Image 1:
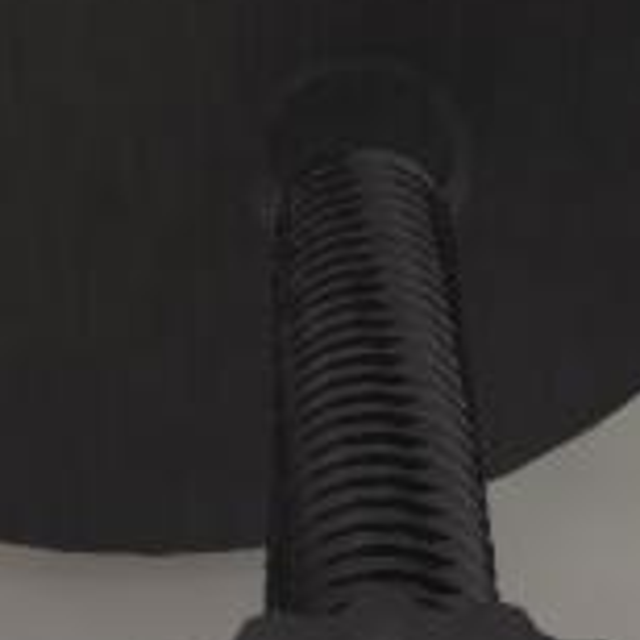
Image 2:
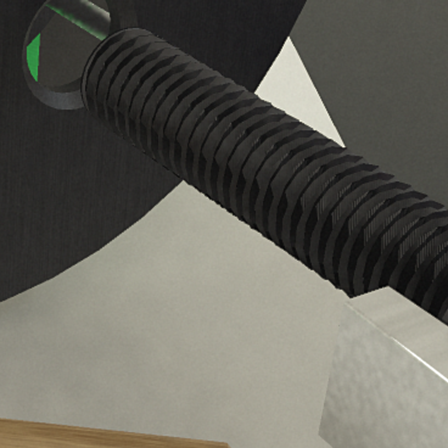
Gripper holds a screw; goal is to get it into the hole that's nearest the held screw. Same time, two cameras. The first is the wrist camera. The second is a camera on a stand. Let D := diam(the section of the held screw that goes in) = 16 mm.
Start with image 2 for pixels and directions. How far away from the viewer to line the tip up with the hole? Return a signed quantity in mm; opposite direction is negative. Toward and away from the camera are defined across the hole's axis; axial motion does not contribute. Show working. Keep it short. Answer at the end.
Image 2: tip at [121, 74], hole at [81, 45]
Image 1: tip at [362, 224], hole at [358, 165]
Let g be the gap along the axis, d the offset away from image 2's camera, and s the offset downward in image 2
s ≈ 0.5 mm
In image 2 it looks 7.4 mm out along the axis: 0.65 g + 0.76 d = 7.4
In image 1 it looks 0.0 mm across the axis (right is positive): 0.79 d - 0.61 s = 0.0
Solving: g = 10.9 mm, d = 0.4 mm
=> -0.4
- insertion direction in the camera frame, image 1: [0.00, -0.55, 0.83]
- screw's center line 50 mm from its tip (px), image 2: [344, 218]
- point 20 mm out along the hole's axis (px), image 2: [157, 93]
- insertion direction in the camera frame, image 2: [-0.60, -0.47, 0.65]
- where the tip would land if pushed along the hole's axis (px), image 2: [81, 48]
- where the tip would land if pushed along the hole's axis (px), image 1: [359, 171]
